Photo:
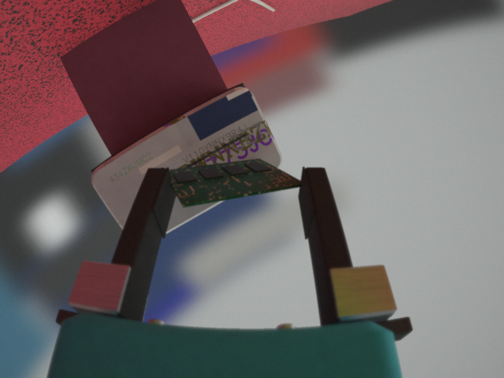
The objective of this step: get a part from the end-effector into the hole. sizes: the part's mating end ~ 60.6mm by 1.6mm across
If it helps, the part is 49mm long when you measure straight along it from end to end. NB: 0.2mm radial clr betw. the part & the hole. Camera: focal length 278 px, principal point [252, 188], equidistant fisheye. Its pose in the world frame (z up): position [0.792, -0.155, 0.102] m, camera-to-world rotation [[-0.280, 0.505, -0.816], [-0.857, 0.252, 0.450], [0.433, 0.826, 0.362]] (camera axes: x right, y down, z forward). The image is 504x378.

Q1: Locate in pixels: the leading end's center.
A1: [214, 165]
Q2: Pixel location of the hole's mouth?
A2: [203, 158]
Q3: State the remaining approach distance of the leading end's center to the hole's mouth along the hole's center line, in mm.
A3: Hard to tell from nearly end-on: about 4 to 22 mm. A look from the side would help.
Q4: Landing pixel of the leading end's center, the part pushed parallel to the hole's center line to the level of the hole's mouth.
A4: [213, 163]
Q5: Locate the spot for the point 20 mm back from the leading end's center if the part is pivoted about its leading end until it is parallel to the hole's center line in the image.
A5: [218, 172]
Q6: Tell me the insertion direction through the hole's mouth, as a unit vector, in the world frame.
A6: [-0.83, 0.56, 0.00]
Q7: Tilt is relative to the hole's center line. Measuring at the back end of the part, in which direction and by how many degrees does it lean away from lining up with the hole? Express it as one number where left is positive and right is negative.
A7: -11.8°
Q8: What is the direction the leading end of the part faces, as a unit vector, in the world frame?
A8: [-0.73, 0.67, -0.17]
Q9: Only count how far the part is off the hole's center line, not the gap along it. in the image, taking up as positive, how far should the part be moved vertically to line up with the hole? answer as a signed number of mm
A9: +3.4 mm
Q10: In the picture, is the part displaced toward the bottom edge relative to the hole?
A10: Yes
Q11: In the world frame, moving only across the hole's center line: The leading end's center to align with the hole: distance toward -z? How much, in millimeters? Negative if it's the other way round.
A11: 5.8
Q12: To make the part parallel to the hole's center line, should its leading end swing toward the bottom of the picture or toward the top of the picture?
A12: down
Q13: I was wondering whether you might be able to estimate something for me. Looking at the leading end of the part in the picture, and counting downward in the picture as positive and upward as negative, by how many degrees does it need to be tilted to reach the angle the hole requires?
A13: +5.2°
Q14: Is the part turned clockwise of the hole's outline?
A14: Yes.
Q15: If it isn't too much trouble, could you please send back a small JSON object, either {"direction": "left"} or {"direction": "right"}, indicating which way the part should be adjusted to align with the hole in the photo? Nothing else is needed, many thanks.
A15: {"direction": "left"}
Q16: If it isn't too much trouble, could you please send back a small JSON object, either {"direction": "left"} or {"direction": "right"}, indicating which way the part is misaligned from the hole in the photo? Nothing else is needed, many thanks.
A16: {"direction": "right"}
